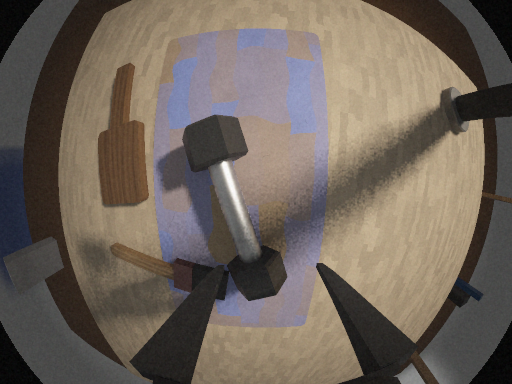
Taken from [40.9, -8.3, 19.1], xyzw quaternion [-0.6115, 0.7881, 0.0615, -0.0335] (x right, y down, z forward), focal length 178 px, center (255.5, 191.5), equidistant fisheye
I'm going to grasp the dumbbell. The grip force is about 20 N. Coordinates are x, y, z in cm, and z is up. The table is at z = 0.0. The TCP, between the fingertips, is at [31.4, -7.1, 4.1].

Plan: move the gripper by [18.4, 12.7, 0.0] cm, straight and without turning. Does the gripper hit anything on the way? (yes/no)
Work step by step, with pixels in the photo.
Path of the gripper's tip: [271, 267] to [116, 126]
Height above the table: 4.1 cm to 4.1 cm
After 14.0 cm, a finger hits the dumbbell at [200, 167].
Answer: yes

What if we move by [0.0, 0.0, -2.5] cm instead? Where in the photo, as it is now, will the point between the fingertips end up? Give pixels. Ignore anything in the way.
[269, 255]

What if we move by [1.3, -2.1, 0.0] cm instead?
[289, 251]

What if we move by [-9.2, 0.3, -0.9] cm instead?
[284, 319]

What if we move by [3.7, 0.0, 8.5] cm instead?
[263, 298]
